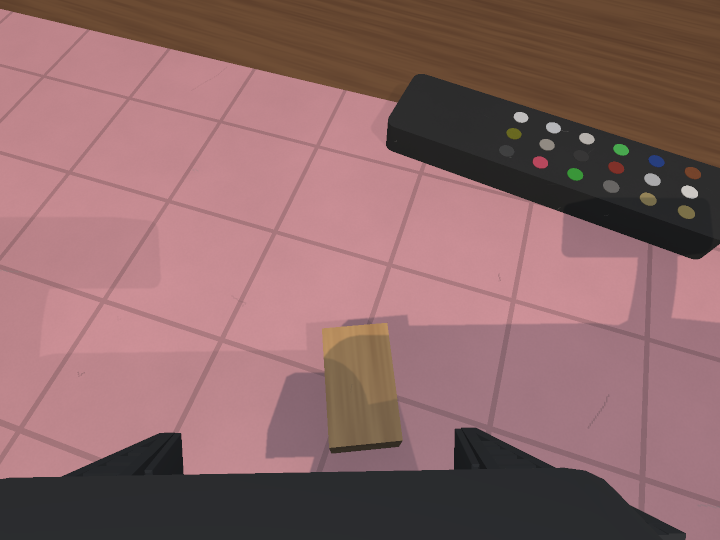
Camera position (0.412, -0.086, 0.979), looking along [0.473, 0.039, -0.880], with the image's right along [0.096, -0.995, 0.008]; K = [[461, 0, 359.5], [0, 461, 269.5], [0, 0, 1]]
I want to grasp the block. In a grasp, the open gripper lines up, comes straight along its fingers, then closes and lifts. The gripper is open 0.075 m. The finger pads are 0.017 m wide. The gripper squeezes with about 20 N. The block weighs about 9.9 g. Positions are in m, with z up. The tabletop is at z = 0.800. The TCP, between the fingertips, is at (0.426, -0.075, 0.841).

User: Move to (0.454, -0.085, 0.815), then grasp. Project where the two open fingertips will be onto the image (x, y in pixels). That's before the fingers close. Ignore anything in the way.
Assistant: (257, 385) and (468, 381)

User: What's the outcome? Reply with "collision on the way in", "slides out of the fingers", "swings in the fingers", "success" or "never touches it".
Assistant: success

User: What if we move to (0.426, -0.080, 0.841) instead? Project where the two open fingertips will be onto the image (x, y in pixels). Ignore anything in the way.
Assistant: (201, 463) and (472, 458)

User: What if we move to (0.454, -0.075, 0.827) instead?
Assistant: (220, 373) and (446, 369)

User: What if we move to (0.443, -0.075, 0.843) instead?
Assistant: (198, 396) and (455, 392)
